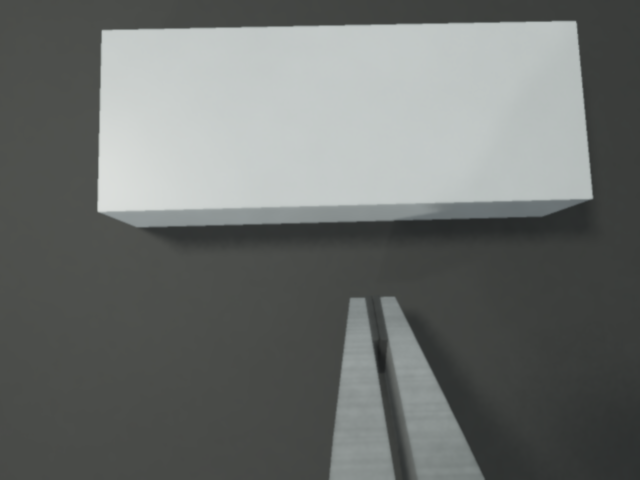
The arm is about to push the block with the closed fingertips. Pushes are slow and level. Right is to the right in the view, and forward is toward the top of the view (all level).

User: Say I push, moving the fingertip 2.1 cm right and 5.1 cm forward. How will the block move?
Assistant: It slides, and turns counterclockwise by about 20° (seen from above).
